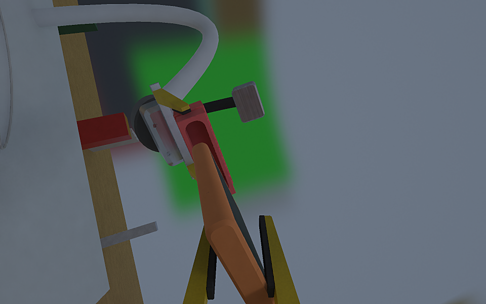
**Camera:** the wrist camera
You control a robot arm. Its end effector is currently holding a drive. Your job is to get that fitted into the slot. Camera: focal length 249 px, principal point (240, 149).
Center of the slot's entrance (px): (208, 160)
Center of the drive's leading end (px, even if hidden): (216, 181)
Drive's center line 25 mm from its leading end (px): (223, 202)
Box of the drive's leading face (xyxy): [194, 144, 236, 214]
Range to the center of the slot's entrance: 17.6 cm
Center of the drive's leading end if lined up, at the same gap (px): (213, 175)
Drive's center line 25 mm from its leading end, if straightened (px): (224, 202)
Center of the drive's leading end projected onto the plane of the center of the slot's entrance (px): (211, 166)
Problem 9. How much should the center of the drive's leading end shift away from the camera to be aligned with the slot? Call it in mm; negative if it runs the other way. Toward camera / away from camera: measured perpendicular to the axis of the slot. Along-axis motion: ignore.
-5.0
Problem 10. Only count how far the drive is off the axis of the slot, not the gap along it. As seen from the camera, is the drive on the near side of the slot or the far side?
far
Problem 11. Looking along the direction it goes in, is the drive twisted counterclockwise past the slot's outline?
Yes.
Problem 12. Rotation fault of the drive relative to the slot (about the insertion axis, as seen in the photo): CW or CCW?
CCW
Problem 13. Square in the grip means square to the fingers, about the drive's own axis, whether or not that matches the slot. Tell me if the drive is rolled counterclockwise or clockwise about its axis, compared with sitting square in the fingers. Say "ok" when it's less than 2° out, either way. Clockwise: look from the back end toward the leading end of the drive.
Counterclockwise
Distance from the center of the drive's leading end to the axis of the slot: 5.1 mm
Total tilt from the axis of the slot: 0°
